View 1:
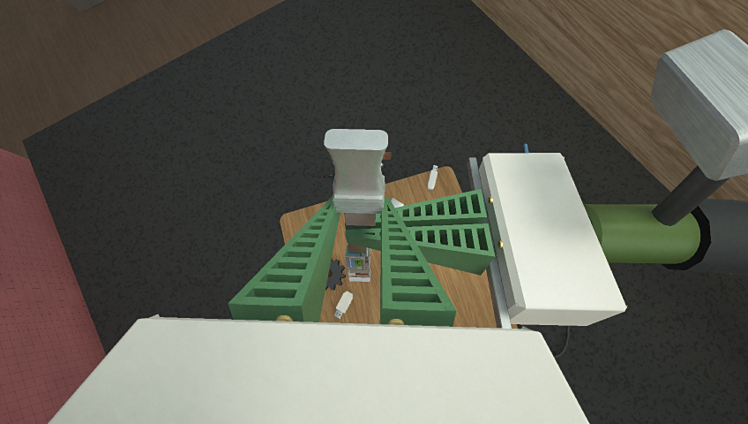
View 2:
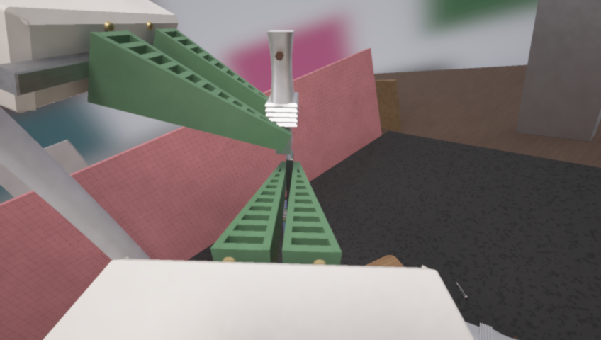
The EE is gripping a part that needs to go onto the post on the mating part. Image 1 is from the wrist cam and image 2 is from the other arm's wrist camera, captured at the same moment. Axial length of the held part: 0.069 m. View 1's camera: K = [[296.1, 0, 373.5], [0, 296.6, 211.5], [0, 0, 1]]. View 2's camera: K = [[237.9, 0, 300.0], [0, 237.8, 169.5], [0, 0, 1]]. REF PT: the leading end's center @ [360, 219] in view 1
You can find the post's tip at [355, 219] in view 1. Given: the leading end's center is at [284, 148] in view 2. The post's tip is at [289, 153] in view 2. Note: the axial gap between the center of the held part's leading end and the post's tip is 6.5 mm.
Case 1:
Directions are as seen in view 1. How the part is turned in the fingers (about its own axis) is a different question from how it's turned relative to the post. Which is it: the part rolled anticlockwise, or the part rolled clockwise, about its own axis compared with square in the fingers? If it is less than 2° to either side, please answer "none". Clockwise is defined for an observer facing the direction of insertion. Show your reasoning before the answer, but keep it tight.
Across its leading end, its midline runs from [346, 218] to [375, 219]
Square in the fingers, that would run from [346, 218] to [375, 219]
So it's rolled about 0°
Answer: none
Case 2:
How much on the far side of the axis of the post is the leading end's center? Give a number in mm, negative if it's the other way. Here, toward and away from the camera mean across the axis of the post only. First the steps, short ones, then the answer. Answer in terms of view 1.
View 1: leading end at [360, 219], post at [355, 219]
View 2: leading end at [284, 148], post at [289, 153]
Let g be the gap along the axis, d the offset away from view 1's camera, and s the offset to the right in view 1
s ≈ 3.9 mm
In view 1 it looks 0.0 mm out along the axis: 0.52 g + 0.85 d - 0.02 s = 0.0
In view 2 it looks 3.9 mm out along the axis: 0.88 g + 0.03 d - 0.47 s = 3.9
Solving: g = 6.7 mm, d = -4.0 mm
Answer: -4.0
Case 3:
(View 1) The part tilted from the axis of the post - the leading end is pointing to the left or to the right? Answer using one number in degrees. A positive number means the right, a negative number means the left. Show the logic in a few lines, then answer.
Leading end at [360, 219]
50 mm back along its center line: [357, 167]
If it were straight, that would be at [357, 167]
The difference has a component of 0.0 px to the left
At about 1.98 px/mm, that's 0.0 / 1.98 = 0.0 mm
Its tail end leans asin(0.0 / 50) = 0° that way
Answer: 0
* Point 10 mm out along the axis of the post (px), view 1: [354, 211]
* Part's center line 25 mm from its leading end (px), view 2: [283, 112]
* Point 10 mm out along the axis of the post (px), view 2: [289, 141]
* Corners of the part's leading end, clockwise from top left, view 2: [278, 142], [292, 142], [291, 154], [275, 154]
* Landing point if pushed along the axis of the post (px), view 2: [284, 156]
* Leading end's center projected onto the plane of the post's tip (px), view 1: [361, 224]
